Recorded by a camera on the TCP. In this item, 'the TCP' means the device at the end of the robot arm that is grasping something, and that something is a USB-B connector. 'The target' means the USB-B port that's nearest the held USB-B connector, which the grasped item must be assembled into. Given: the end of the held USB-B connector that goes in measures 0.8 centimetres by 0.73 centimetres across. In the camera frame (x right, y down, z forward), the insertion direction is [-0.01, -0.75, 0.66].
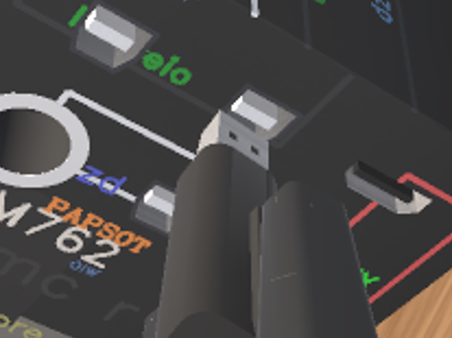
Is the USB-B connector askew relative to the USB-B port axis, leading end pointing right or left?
right
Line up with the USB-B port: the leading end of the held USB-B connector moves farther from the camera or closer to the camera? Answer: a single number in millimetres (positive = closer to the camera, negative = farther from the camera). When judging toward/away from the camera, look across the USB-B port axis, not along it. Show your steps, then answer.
Leading end at (229, 145), USB-B port at (255, 119)
Gap along the axis ≈ 9.9 mm
Pushed straight in, it lands at (228, 97)
Its miss has a component of 23.1 px closer to the camera
Scale that way ≈ 5.34 px/mm
Offset = 23.1 / 5.34 = 4.3 mm
=> -4.3
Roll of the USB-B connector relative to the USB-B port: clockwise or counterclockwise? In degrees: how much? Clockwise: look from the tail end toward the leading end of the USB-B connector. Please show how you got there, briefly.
Across its leading end, its midline runs from (204, 129) to (253, 161)
Matched to the USB-B port, that would run from (205, 129) to (252, 161)
So it's rolled about 1° counterclockwise
=> counterclockwise, 1°
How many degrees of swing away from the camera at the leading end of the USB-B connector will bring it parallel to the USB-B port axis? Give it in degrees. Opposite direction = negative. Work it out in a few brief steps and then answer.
Leading end at (229, 145)
30 mm back along its center line: (221, 256)
If it were straight, that would be at (231, 317)
The difference has a component of 51.8 px closer to the camera
At about 5.55 px/mm, that's 51.8 / 5.55 = 9.3 mm
Its tail end leans asin(9.3 / 30) = 18° that way, so its leading end points farther from the camera
=> -18
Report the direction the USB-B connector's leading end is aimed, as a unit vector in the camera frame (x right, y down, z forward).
[0.03, -0.51, 0.86]
